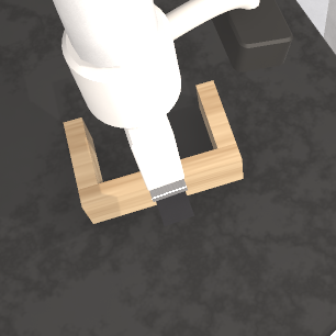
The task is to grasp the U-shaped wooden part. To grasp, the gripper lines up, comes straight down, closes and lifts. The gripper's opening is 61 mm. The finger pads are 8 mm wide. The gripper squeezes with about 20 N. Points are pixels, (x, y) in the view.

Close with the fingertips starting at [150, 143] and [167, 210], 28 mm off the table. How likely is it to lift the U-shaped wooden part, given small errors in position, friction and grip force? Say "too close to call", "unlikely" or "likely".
likely
